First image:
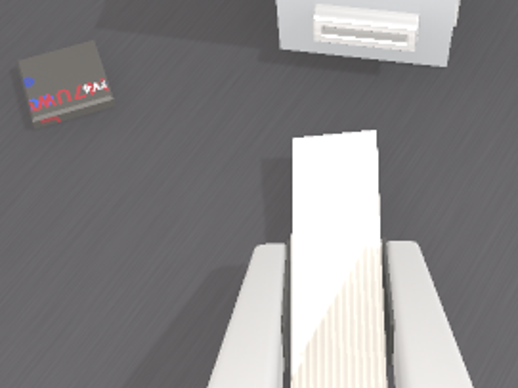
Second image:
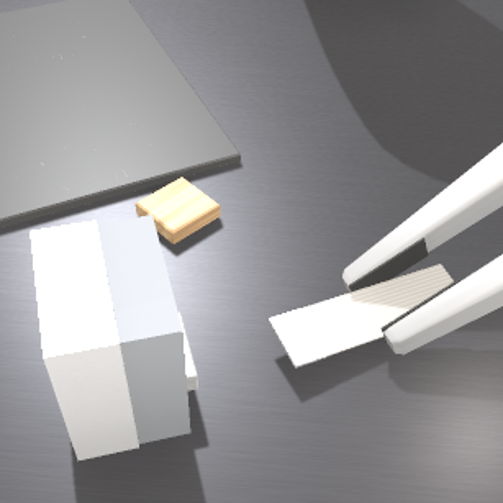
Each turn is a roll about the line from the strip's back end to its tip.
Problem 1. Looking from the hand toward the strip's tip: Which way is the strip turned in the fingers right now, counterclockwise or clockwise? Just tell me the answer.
Counterclockwise
